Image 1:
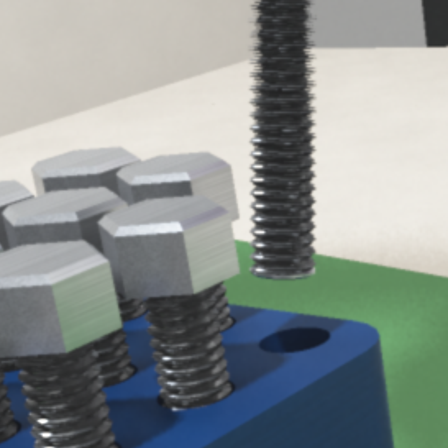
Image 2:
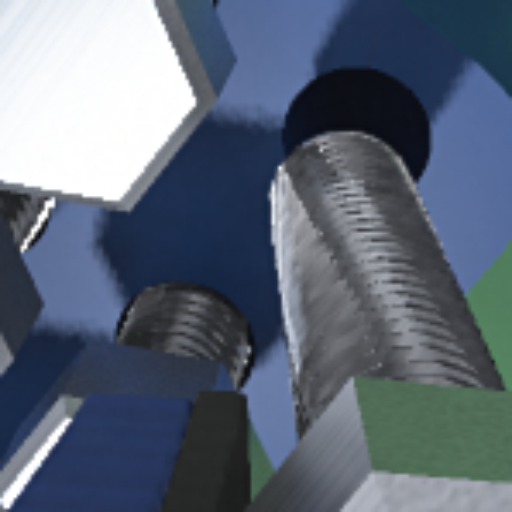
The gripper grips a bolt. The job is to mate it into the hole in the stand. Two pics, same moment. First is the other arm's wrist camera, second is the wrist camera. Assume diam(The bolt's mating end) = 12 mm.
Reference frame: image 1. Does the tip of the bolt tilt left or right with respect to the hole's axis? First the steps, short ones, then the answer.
Tip at [283, 273]
30 mm back along its center line: [282, 105]
If it were straight, that would be at [257, 108]
The difference has a component of 25.7 px right
At about 5.83 px/mm, that's 25.7 / 5.83 = 4.4 mm
Its back end leans asin(4.4 / 30) = 8° that way, so its tip points left
So: Left
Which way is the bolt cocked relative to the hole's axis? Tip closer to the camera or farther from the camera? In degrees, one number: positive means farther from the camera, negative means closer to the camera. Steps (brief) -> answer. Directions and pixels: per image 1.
If it were straight, the bolt would be seen about 73° from end-on
It's seen about 78° from end-on
Its back end leans 78 - 73 = 5° farther from the camera, so its tip points closer to the camera
So: -5
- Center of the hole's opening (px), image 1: [294, 339]
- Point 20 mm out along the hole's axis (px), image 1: [278, 235]
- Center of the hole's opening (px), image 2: [356, 139]
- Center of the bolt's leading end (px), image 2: [343, 199]
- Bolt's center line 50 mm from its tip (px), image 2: [404, 430]
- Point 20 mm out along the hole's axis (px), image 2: [339, 220]
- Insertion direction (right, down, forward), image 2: [-0.01, -0.20, 0.98]
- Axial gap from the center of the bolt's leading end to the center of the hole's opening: 13.1 mm
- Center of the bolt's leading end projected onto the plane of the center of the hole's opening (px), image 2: [354, 148]
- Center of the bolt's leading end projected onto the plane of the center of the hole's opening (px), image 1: [293, 341]
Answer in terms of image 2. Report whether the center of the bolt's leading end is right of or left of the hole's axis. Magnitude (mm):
0.0 mm
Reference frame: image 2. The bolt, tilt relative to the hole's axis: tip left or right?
Left
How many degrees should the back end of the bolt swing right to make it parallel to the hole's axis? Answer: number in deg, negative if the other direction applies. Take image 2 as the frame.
-7
